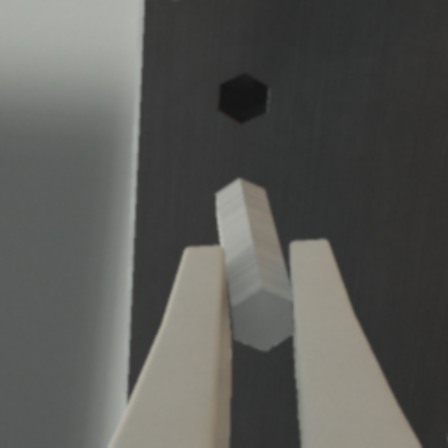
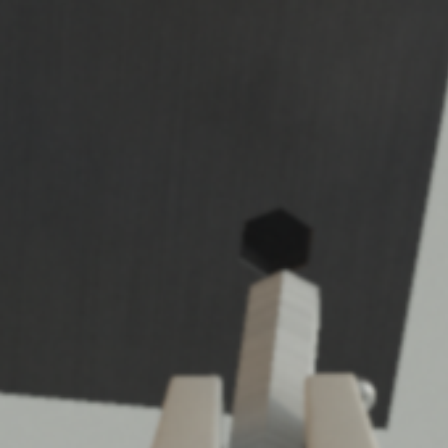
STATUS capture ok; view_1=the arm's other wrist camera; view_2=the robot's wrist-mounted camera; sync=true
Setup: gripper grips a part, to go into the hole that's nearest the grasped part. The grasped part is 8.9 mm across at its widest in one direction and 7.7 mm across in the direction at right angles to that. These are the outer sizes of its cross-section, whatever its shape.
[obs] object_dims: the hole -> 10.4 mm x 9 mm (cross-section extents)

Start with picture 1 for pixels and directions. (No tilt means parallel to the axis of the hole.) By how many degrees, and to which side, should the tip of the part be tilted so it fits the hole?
5° to the right
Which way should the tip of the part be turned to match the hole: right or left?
Right
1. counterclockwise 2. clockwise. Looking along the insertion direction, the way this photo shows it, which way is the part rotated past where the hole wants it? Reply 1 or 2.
1
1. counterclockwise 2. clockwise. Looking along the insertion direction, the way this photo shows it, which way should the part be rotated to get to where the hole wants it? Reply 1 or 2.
2
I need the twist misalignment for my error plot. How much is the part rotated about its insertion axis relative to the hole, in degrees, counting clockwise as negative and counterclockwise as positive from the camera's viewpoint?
7°
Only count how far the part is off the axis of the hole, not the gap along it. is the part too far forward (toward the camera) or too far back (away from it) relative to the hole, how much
too far back, 5.8 mm
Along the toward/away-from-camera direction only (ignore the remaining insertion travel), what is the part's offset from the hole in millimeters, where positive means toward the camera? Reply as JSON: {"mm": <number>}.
{"mm": -5.8}
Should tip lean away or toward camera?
toward
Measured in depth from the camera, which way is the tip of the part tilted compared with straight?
Away from the camera
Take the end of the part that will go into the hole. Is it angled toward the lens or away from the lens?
Away from the lens
